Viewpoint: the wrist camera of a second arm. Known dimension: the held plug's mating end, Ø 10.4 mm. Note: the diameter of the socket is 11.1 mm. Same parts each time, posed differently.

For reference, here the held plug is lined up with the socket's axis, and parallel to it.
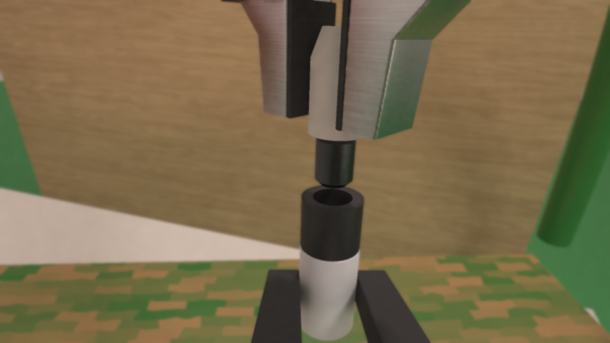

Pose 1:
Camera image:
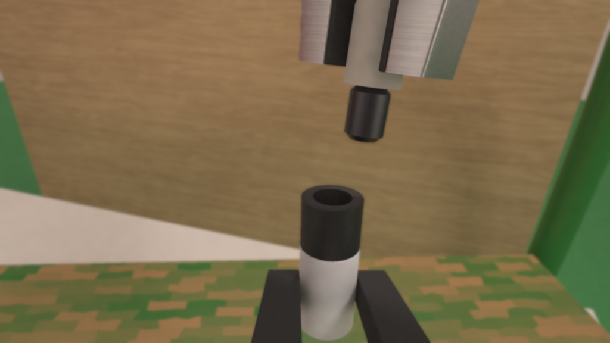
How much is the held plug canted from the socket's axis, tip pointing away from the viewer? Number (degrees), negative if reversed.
-4

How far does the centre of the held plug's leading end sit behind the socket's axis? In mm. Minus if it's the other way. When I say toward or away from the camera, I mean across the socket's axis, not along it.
3.4
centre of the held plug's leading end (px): (362, 139)
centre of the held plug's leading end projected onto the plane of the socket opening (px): (357, 193)
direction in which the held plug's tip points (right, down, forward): [-0.12, 0.95, 0.30]
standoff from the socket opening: 15.9 mm

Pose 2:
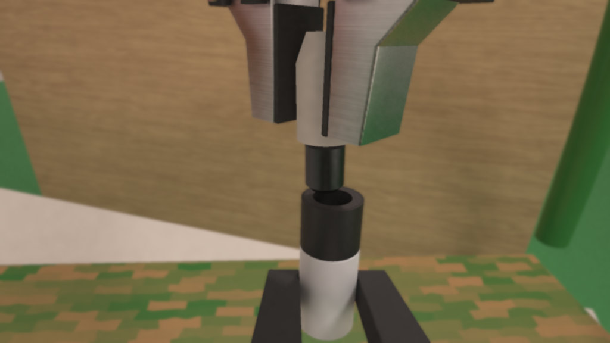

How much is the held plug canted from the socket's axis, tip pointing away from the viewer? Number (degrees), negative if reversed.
1

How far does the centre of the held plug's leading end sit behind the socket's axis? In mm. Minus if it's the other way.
-0.9
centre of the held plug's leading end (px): (324, 187)
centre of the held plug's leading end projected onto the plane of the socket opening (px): (323, 197)
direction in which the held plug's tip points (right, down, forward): [0.01, 0.93, 0.37]
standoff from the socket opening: 3.0 mm

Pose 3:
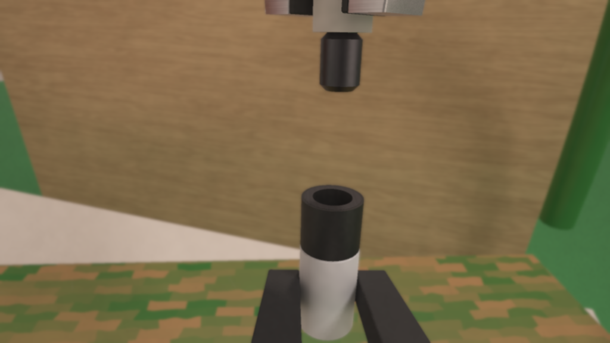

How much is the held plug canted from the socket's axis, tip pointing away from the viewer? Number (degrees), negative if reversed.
-1

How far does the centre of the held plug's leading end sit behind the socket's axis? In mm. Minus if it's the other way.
4.2
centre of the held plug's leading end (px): (339, 90)
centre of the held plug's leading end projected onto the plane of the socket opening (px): (333, 190)
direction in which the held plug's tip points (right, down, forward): [-0.01, 0.94, 0.35]
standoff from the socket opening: 28.4 mm
